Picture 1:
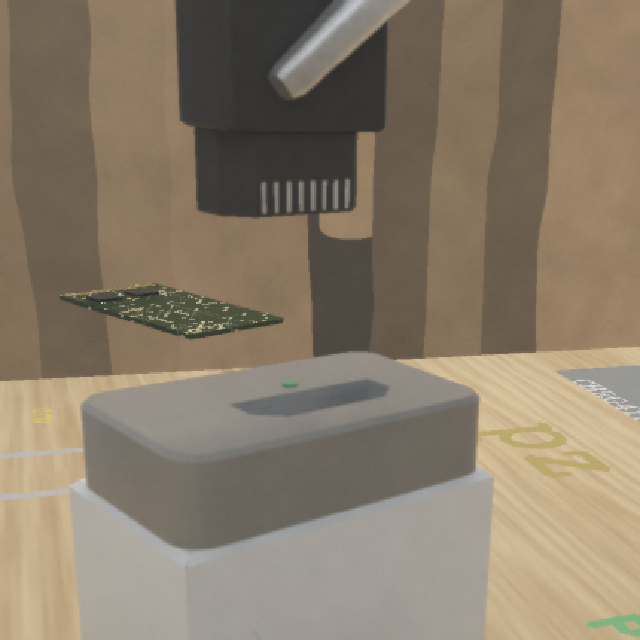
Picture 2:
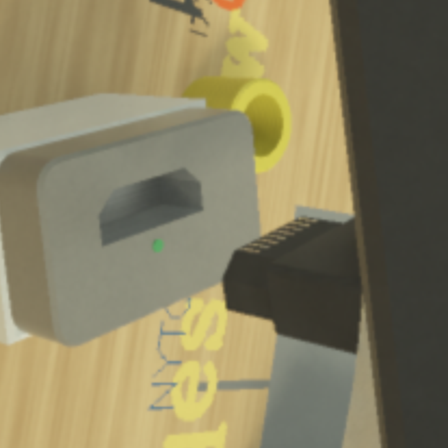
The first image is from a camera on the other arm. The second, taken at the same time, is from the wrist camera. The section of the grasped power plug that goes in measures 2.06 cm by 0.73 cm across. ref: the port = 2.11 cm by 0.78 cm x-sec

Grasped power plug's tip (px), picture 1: (288, 211)
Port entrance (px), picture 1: (319, 398)
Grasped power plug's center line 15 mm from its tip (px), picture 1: (287, 82)
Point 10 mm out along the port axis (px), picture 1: (319, 321)
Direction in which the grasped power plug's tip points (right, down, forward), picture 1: [-0.06, 0.95, 0.32]
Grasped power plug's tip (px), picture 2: (270, 257)
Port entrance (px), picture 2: (152, 203)
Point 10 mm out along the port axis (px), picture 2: (198, 210)
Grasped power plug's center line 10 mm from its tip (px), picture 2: (326, 267)
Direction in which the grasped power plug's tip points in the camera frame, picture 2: [-0.75, -0.05, 0.65]
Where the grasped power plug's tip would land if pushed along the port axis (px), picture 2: (160, 236)
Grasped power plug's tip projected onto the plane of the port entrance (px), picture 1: (289, 388)
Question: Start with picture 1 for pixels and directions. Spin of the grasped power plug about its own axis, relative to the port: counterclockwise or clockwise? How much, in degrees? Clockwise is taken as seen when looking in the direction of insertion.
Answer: 4° counterclockwise
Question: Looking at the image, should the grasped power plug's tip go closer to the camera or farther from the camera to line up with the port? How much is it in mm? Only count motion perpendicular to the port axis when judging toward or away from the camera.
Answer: 4 mm closer
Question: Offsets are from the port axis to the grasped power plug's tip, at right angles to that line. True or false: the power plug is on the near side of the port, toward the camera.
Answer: False
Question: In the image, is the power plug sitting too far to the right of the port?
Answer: No
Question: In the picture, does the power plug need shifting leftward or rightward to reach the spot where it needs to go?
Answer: It needs shifting rightward.
